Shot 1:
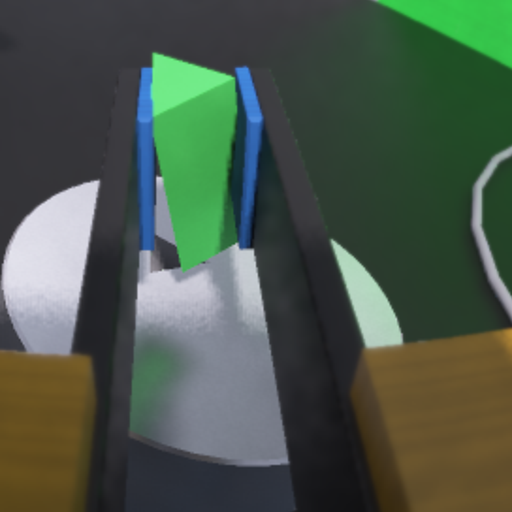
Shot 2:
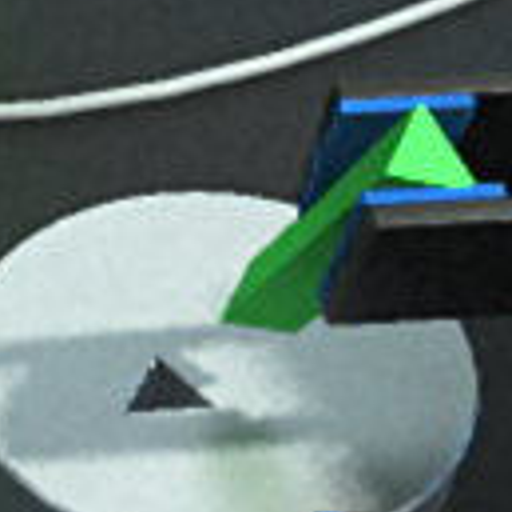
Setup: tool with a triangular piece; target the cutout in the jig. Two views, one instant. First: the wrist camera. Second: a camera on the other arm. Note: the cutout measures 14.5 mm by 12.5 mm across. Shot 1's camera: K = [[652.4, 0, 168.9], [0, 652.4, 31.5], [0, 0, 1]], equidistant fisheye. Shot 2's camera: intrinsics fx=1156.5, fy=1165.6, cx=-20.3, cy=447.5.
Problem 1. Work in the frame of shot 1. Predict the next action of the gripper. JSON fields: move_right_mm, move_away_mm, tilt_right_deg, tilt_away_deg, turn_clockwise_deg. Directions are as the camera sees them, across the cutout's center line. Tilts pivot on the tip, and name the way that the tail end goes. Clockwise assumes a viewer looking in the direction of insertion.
{"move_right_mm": -5.5, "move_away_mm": 12.4, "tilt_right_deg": 16, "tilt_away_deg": 25, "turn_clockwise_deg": 0}
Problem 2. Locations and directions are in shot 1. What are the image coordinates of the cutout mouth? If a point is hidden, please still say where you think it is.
(170, 254)
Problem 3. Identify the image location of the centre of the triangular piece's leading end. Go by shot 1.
(203, 240)
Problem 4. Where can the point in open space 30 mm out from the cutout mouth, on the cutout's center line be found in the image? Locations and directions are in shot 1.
(208, 138)
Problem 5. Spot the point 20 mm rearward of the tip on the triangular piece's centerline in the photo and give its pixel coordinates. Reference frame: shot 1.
(193, 176)
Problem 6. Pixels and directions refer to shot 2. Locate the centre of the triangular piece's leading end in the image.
(254, 305)
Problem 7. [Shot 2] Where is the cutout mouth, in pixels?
(165, 390)
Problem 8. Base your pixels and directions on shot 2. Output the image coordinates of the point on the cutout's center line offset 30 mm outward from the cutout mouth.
(181, 245)
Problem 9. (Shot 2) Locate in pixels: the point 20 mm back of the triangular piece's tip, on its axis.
(328, 242)
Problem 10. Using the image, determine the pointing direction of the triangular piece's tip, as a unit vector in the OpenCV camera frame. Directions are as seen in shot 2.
[-0.31, 0.34, 0.89]
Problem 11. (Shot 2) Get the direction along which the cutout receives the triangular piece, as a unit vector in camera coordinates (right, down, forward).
[0.04, 0.66, 0.75]
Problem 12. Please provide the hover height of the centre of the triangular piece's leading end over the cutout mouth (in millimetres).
14.9
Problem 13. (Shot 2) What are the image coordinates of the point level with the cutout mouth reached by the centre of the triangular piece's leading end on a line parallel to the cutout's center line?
(242, 373)
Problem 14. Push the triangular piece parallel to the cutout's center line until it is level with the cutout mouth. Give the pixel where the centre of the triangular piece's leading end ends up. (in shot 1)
(182, 296)
